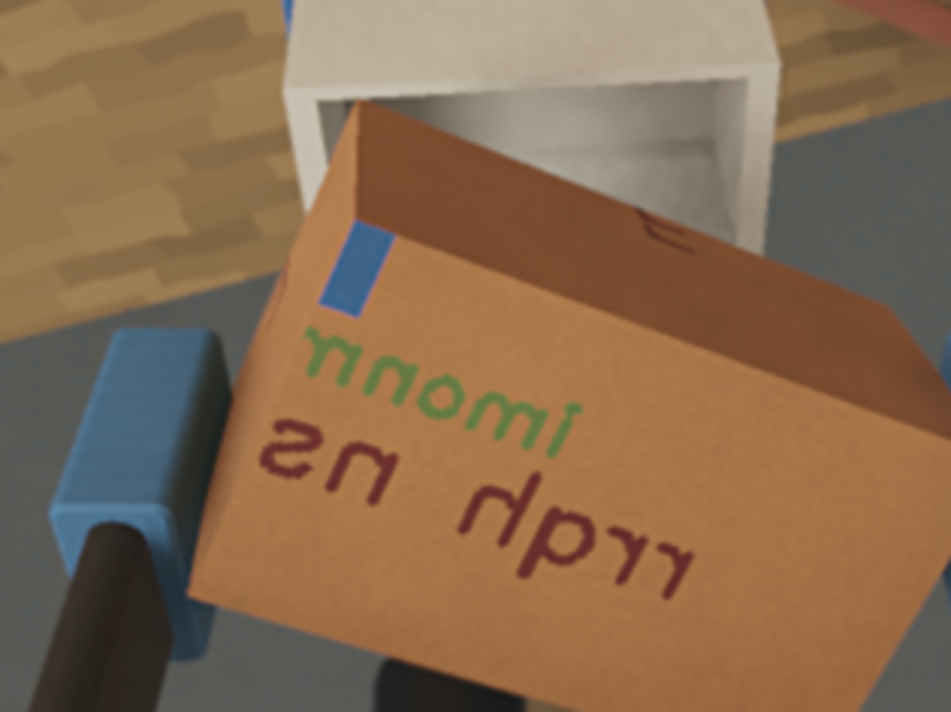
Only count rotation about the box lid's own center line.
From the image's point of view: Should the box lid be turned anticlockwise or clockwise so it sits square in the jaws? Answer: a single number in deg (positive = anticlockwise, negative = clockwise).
25.0
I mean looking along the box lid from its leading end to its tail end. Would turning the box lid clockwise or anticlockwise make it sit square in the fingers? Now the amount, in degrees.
25.0° clockwise
